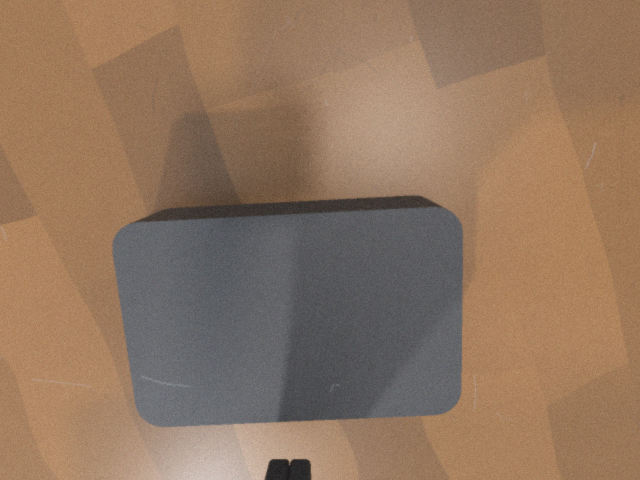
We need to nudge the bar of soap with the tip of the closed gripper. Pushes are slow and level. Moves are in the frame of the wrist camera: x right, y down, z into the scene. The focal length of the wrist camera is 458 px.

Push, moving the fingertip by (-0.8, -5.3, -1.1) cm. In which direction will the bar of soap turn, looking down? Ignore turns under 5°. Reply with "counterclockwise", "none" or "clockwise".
clockwise

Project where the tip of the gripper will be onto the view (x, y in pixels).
(257, 292)

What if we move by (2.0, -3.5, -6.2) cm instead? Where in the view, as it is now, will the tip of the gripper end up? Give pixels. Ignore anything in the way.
(392, 450)

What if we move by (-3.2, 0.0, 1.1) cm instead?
(190, 454)

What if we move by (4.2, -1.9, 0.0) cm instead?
(437, 406)
